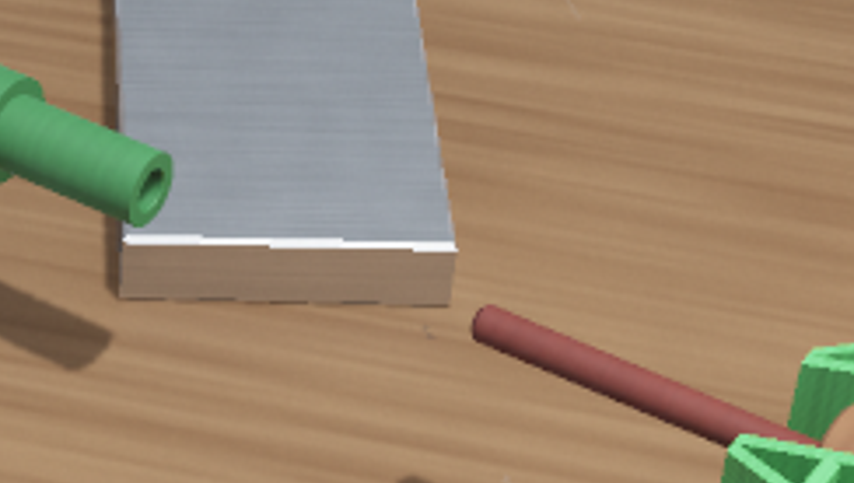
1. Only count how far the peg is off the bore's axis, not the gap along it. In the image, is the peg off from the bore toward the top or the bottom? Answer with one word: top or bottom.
top
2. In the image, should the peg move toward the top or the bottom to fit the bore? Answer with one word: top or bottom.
bottom
